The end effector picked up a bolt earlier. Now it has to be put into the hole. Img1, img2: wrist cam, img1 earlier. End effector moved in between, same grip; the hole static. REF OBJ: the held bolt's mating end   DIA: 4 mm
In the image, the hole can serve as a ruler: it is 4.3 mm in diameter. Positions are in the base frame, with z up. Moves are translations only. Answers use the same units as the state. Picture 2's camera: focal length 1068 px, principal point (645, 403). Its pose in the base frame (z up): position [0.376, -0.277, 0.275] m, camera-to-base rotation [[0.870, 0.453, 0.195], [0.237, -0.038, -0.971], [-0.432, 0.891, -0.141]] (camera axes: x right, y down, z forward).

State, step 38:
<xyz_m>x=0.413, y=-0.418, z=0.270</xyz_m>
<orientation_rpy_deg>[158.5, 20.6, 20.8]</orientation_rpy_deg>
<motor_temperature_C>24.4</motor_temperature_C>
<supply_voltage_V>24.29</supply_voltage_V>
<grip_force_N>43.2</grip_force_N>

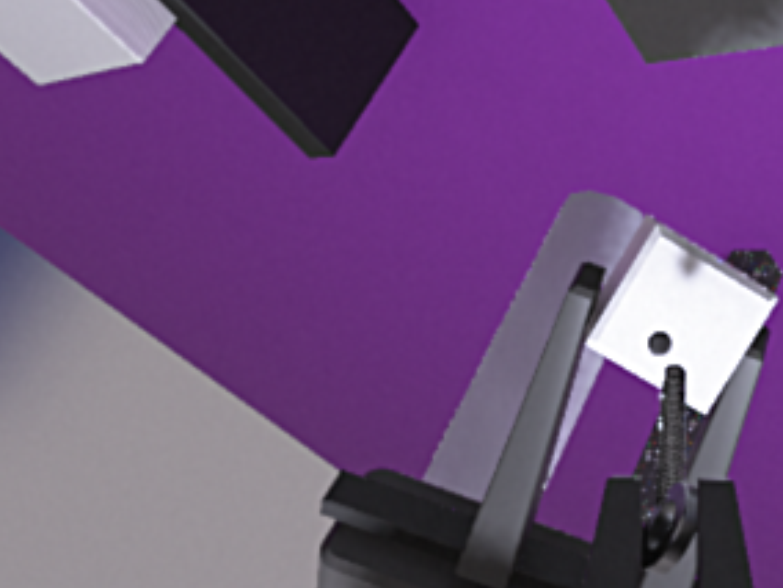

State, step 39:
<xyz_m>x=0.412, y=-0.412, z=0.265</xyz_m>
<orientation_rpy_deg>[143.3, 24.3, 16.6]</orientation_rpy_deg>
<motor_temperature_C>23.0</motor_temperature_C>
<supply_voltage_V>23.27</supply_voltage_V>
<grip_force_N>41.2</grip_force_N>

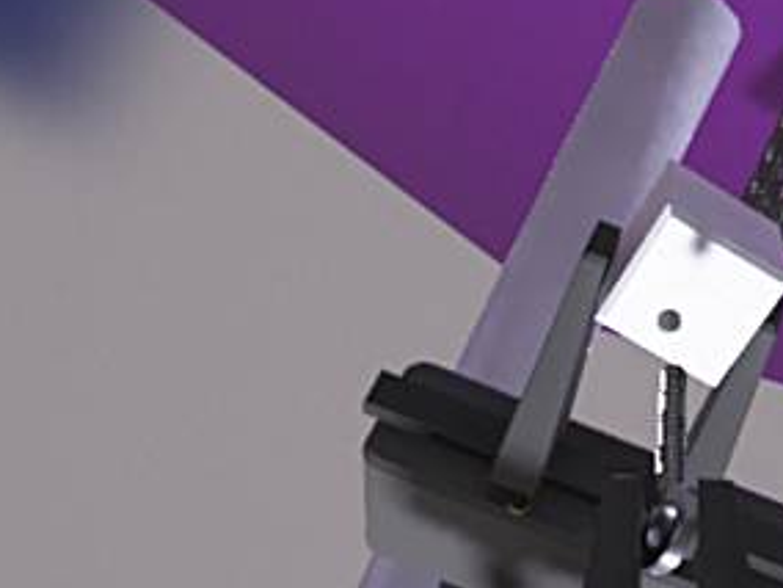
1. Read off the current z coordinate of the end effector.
0.265 m

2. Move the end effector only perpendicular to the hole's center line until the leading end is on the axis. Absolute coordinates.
x=0.410, y=-0.411, z=0.264

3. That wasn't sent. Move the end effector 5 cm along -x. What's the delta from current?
x=-0.050, y=0.000, z=0.000
